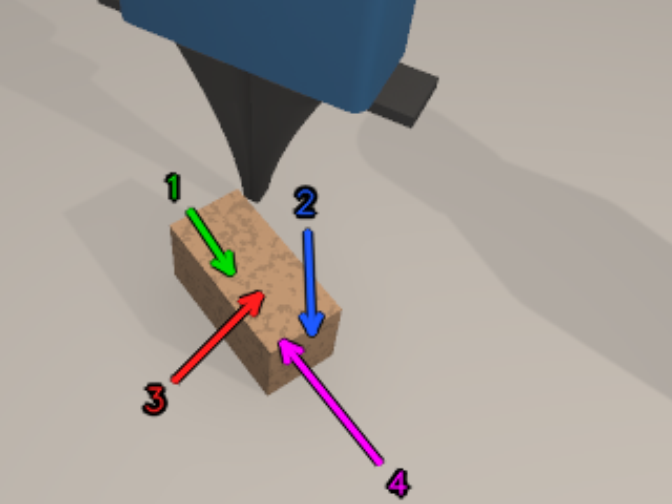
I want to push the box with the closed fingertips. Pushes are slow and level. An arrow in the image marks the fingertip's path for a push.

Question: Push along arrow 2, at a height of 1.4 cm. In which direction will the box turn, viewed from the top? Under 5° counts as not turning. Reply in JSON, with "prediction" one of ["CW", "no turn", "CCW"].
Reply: {"prediction": "CW"}
